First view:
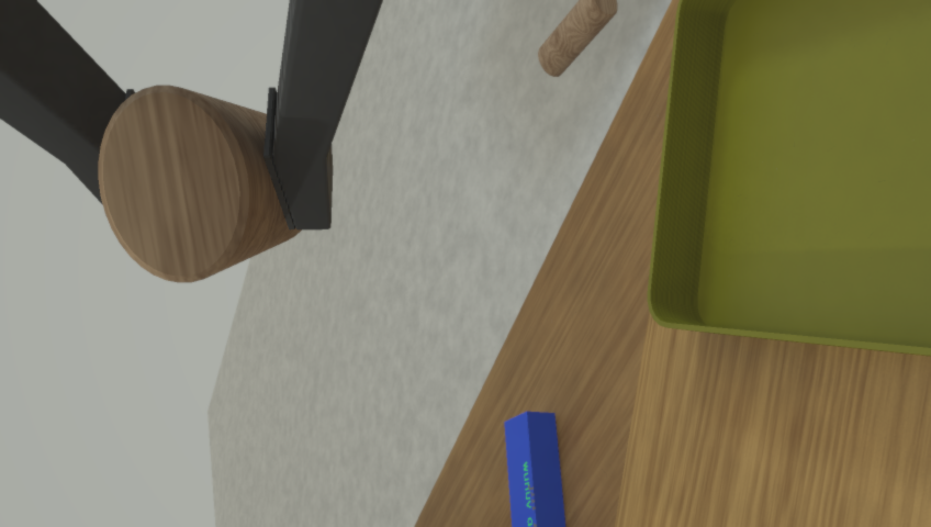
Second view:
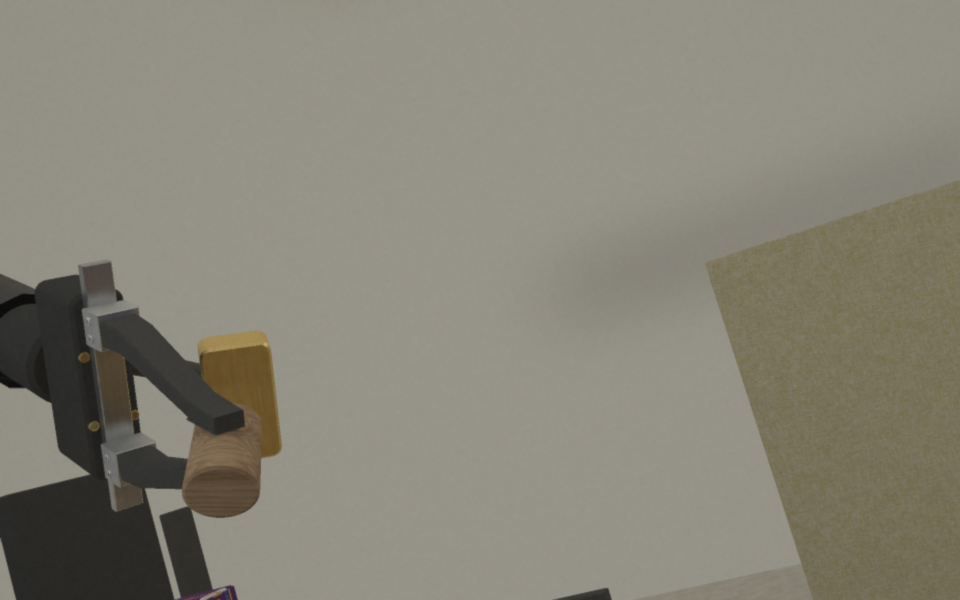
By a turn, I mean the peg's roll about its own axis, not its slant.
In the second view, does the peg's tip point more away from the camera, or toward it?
Toward

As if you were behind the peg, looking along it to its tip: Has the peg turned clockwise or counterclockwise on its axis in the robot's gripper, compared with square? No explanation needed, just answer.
Counterclockwise

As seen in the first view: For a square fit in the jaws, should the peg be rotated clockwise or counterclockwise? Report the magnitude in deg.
Clockwise, 7°

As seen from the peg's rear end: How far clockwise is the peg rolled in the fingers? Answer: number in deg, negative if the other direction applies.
-7
